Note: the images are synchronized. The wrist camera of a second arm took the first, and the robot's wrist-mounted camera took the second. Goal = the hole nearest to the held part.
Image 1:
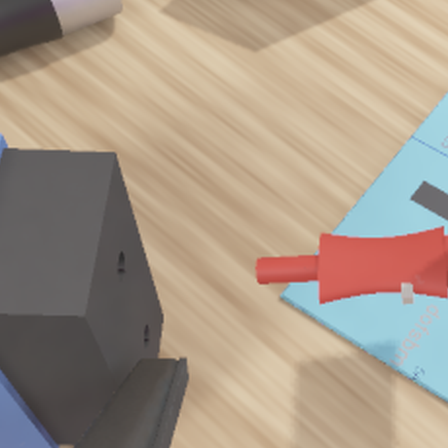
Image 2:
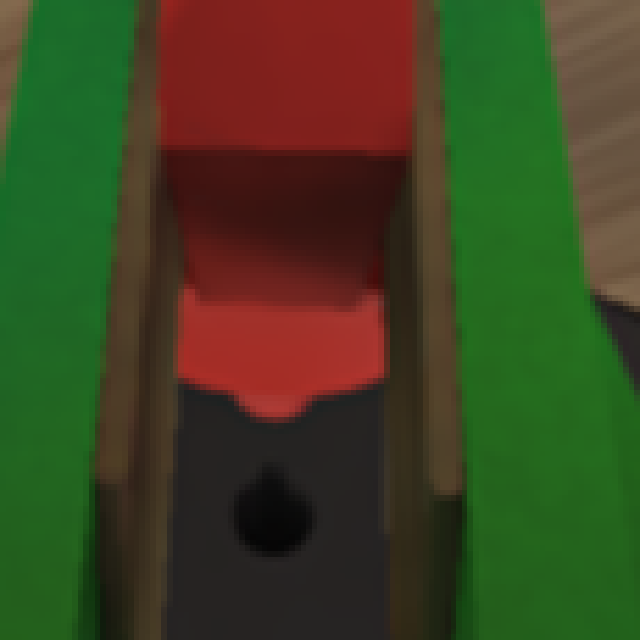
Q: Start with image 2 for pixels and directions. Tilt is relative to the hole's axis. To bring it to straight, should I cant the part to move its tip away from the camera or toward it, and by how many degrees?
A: Tip toward the camera, 10°
